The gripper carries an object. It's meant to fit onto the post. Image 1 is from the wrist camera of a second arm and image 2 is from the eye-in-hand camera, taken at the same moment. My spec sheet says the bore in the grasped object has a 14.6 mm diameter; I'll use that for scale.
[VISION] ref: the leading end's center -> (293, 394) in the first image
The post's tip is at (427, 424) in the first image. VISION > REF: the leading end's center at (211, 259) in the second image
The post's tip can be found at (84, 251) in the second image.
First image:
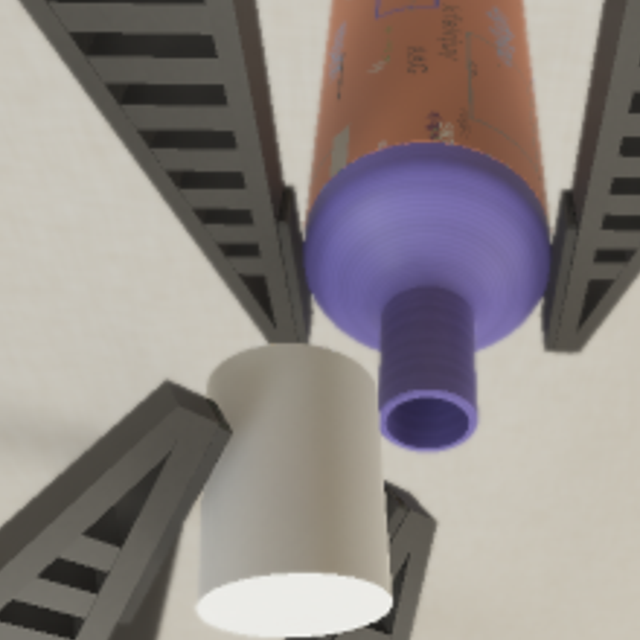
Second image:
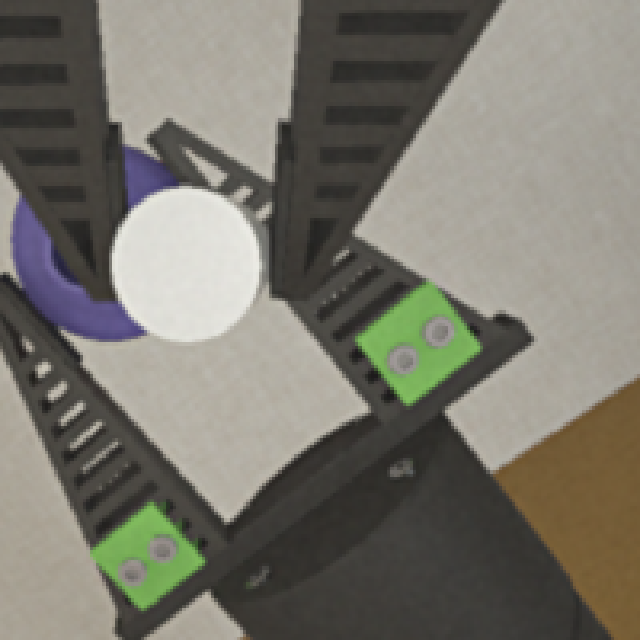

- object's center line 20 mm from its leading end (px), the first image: (296, 562)
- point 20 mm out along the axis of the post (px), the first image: (427, 561)
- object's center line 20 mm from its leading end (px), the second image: (191, 265)
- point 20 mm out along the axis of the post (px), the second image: (62, 258)
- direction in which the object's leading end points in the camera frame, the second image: [0.15, -0.28, 0.95]
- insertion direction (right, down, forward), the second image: [0.03, -0.30, 0.95]
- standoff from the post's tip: 6.4 mm
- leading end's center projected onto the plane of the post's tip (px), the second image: (211, 257)
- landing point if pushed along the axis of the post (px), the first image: (298, 350)
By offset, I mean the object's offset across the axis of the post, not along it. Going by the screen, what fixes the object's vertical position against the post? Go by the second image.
Bring it higher
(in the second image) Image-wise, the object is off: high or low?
Low
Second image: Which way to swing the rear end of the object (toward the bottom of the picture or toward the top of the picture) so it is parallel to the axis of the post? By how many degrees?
down, 1°
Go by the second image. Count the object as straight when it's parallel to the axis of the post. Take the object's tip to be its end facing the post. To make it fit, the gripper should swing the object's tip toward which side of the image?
Left
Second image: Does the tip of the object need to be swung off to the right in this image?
No.
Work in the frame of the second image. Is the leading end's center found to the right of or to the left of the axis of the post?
right
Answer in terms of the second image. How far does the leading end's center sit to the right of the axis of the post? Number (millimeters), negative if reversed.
20.1
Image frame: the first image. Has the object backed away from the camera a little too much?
No
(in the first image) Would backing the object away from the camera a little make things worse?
No
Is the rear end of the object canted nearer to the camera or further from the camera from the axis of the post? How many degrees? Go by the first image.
further, 5°
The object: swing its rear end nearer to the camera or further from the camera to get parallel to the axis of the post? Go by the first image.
nearer
